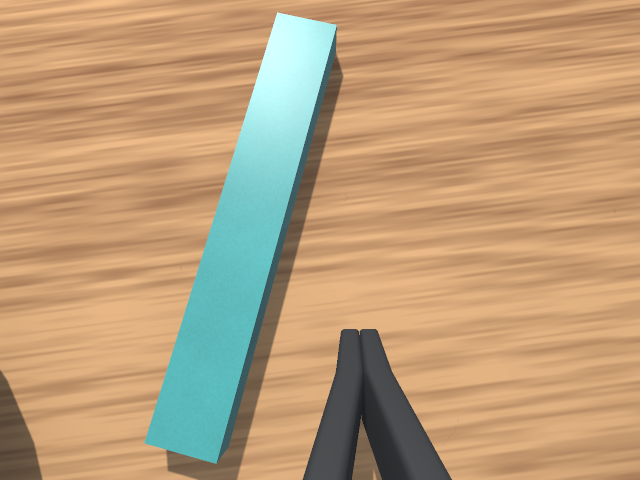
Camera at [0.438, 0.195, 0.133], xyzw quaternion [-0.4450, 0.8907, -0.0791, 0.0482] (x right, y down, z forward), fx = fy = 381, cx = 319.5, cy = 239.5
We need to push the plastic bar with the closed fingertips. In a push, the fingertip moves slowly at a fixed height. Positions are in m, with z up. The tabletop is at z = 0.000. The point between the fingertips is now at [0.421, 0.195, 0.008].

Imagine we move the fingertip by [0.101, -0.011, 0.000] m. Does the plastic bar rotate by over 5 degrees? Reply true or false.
true

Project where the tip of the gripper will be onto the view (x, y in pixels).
[210, 102]

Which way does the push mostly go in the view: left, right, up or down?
up

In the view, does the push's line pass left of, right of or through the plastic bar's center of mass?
Right of it
